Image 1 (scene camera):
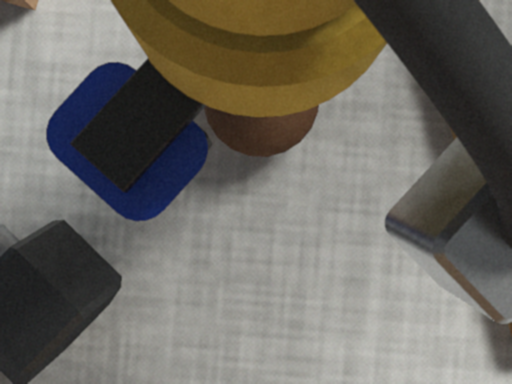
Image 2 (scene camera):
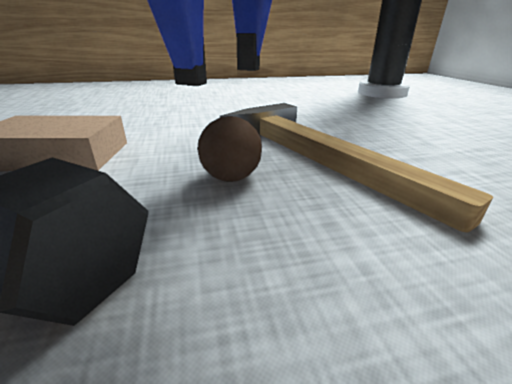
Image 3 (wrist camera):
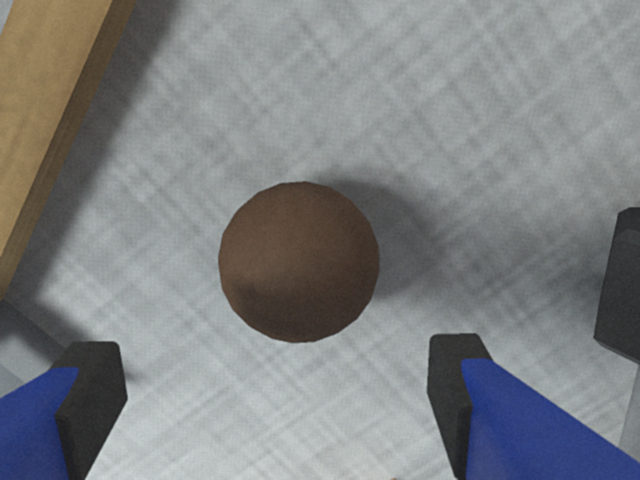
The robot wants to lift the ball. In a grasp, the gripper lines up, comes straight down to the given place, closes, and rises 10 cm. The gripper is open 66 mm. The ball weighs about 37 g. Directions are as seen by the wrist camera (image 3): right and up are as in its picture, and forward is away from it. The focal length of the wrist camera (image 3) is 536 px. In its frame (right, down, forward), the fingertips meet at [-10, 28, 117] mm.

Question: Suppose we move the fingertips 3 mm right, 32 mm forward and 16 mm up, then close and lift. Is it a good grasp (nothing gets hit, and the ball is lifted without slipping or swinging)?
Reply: No.
